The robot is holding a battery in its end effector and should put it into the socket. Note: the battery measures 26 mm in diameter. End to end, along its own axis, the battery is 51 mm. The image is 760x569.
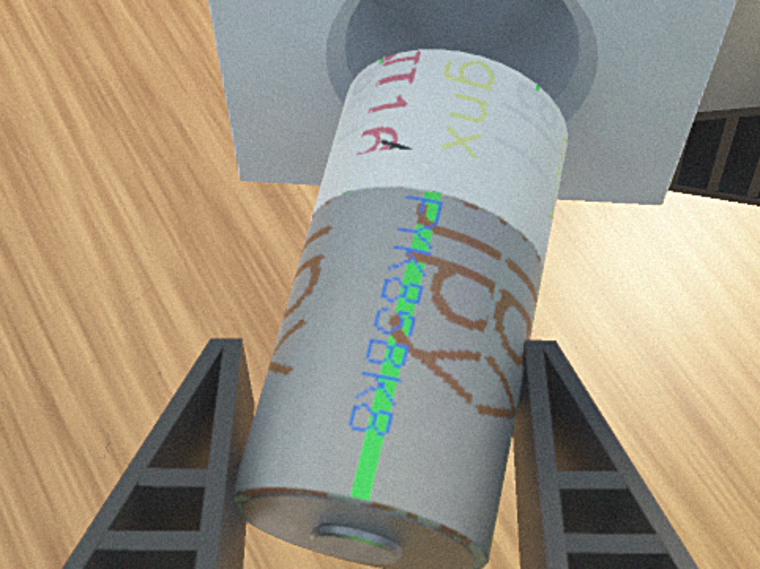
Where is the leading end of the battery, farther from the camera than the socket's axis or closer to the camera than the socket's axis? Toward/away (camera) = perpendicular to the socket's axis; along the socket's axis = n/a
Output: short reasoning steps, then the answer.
Tip at (455, 124), socket at (460, 66)
Gap along the axis ≈ 4.2 mm
Pushed straight in, it lands at (457, 97)
Its miss has a component of 30.6 px farther from the camera
Scale that way ≈ 6.37 px/mm
Offset = 30.6 / 6.37 = 4.8 mm
Answer: Farther

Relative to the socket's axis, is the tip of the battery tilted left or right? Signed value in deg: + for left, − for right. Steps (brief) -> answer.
Tip at (455, 124)
50 mm back along its center line: (357, 537)
If it were straight, that would be at (434, 528)
The difference has a component of 78.0 px left
At about 10.47 px/mm, that's 78.0 / 10.47 = 7.4 mm
Its back end leans asin(7.4 / 50) = 9° that way, so its tip points right
Answer: -9

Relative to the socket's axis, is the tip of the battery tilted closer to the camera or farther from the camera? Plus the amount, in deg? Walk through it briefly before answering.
If it were straight, the battery would be seen about 47° from end-on
It's seen about 54° from end-on
Its back end leans 54 - 47 = 7° farther from the camera, so its tip points closer to the camera
Answer: 7° closer

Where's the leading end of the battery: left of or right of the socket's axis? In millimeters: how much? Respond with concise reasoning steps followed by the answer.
Tip at (455, 124), socket at (460, 66)
Gap along the axis ≈ 4.2 mm
Pushed straight in, it lands at (457, 97)
Its miss has a component of 1.5 px left
Scale that way ≈ 8.64 px/mm
Offset = 1.5 / 8.64 = 0.2 mm
Answer: 0.2 mm left
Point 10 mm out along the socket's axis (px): (456, 133)
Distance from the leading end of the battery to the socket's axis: 4.8 mm
